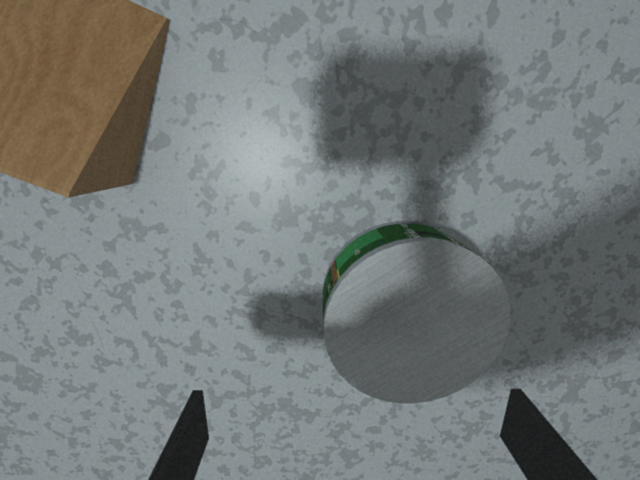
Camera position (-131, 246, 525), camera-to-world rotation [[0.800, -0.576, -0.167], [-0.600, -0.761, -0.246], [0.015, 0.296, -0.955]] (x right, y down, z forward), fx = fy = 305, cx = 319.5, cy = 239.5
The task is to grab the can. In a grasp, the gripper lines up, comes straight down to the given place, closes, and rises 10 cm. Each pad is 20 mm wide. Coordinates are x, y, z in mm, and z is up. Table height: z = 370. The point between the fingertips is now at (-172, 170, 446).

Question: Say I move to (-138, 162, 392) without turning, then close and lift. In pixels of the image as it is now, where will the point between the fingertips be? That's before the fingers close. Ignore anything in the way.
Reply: (409, 297)

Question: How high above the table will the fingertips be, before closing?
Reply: 22 mm

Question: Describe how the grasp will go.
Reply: It's held firmly, and lifts cleanly.

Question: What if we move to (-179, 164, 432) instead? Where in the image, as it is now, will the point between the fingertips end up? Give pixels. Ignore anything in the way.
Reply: (346, 401)

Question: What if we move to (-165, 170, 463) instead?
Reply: (385, 453)
